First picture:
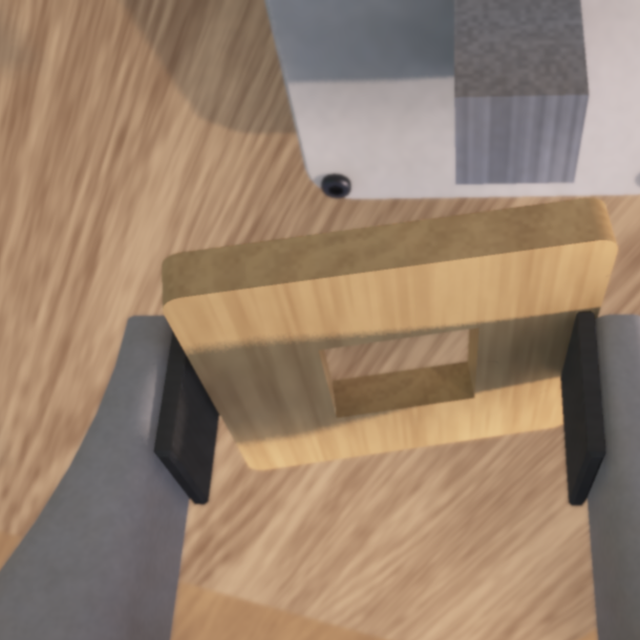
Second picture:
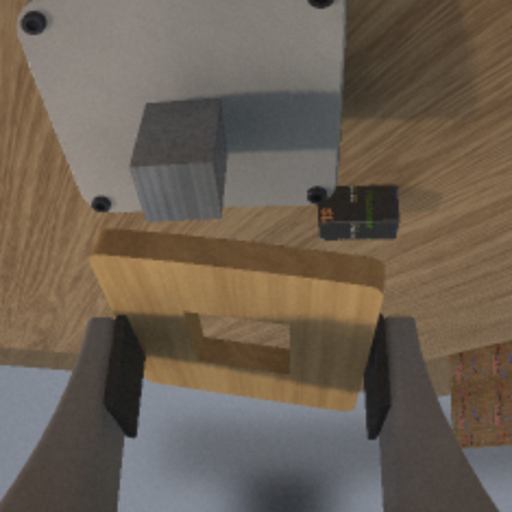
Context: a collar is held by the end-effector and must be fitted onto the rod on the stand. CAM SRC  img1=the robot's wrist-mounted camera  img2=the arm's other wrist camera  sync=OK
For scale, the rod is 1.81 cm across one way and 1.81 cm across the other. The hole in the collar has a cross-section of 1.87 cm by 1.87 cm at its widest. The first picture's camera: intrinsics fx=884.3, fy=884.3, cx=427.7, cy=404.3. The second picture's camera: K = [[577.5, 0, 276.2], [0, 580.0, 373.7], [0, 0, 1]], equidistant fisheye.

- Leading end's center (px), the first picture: (396, 336)
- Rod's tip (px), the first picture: (518, 142)
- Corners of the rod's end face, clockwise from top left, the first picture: (454, 97), (589, 94), (574, 182), (455, 184)
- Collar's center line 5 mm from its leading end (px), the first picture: (401, 371)
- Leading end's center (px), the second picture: (245, 318)
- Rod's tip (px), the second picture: (177, 193)
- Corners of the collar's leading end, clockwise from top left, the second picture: (97, 226), (387, 258), (356, 389), (153, 359)
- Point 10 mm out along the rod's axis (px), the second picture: (171, 227)
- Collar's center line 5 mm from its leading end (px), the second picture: (240, 341)
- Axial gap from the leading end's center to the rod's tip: 32 mm
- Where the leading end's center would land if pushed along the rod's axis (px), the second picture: (251, 194)
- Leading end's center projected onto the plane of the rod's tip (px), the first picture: (402, 139)
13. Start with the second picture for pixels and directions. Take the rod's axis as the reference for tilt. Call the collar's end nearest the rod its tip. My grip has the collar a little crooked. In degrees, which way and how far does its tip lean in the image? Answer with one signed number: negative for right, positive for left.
-9°
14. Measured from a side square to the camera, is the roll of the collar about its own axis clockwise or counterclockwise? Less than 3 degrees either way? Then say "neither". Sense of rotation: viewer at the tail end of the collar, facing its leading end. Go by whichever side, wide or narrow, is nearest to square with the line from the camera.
Counterclockwise
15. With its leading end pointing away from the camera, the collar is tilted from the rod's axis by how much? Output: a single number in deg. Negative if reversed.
-2
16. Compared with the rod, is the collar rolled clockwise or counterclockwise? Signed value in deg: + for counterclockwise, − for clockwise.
-1
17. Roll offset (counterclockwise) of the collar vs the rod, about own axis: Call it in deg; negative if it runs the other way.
-1
